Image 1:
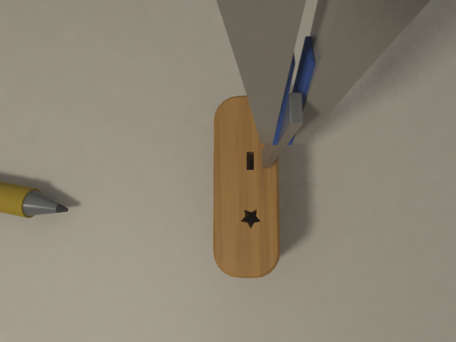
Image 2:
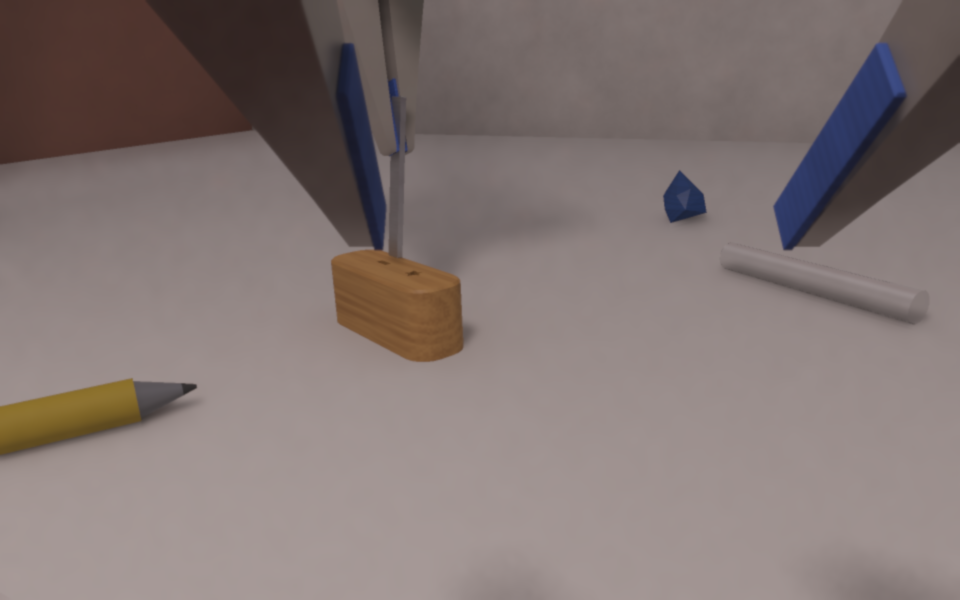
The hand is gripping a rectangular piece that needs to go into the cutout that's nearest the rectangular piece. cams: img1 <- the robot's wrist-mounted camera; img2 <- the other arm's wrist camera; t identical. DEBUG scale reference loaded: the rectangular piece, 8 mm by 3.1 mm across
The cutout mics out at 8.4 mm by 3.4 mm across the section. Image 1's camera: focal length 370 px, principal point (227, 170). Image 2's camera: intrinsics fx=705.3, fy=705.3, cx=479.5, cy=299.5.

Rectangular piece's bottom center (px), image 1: (265, 159)
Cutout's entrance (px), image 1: (250, 160)
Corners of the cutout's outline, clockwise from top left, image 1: (246, 151), (253, 151), (254, 169), (246, 169)
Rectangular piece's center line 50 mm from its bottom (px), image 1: (281, 133)
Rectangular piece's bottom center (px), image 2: (395, 256)
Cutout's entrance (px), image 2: (383, 262)
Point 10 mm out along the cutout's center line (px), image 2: (382, 242)
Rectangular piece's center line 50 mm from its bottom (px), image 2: (397, 153)
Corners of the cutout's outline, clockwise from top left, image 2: (376, 261), (382, 260), (391, 263), (385, 264)
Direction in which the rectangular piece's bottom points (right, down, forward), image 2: [-0.05, 0.97, 0.24]
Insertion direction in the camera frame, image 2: [0.04, 0.95, 0.32]
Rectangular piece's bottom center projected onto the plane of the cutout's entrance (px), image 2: (395, 259)
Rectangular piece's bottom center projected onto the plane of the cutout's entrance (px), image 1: (265, 160)
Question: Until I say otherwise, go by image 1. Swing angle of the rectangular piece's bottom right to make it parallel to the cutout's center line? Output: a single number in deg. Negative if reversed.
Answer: 7
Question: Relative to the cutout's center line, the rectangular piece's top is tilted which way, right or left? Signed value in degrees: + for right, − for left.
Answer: 7
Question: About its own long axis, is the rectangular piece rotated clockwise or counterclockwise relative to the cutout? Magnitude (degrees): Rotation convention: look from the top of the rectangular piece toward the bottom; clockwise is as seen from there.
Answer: 0 degrees
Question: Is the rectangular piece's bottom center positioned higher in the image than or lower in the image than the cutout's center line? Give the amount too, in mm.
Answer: Higher, 0.1 mm
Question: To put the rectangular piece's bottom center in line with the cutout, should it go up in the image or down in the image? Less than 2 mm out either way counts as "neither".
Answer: neither
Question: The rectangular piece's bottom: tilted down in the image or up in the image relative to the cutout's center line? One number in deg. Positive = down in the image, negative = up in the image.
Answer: 1
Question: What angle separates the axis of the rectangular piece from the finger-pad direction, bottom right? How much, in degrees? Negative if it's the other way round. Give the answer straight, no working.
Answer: 0
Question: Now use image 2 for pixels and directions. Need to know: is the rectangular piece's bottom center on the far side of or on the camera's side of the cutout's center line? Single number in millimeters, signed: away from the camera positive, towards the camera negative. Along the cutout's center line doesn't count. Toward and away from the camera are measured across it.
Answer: 3.7
